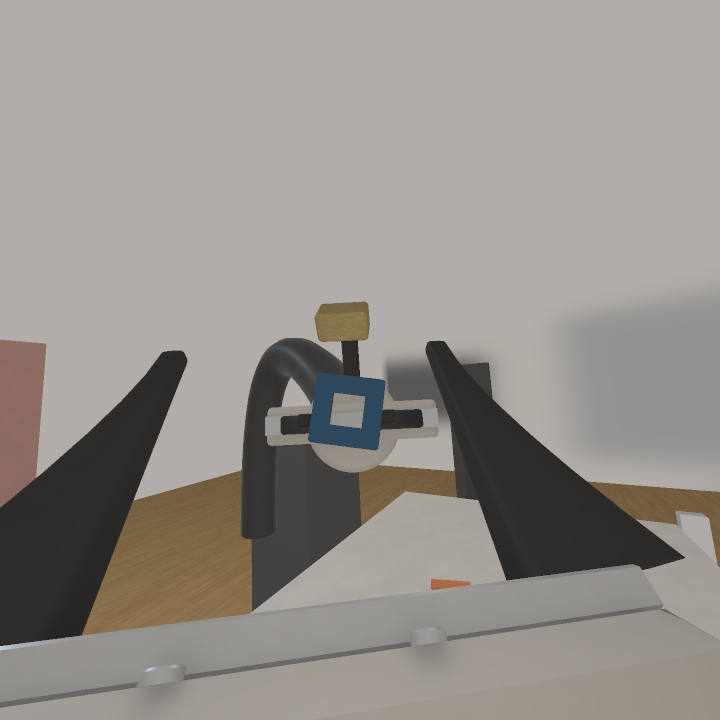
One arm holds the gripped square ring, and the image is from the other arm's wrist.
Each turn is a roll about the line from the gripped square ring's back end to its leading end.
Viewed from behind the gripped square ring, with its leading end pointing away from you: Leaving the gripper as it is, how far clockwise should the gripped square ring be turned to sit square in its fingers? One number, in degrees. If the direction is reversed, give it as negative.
10
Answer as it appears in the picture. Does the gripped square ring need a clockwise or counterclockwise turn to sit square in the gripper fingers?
Counterclockwise
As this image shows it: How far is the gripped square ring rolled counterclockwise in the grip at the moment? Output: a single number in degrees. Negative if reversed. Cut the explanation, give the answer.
-10
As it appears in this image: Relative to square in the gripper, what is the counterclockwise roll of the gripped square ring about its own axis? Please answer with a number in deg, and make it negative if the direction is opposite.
-10
